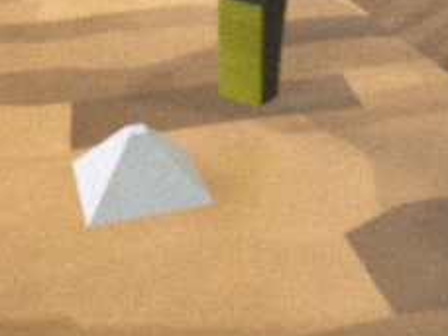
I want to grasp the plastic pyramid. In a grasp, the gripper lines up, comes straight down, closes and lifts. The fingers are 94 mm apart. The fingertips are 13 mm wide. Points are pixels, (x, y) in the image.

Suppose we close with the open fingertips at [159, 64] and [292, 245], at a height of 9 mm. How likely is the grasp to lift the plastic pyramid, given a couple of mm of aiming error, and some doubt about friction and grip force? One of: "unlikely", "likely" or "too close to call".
unlikely
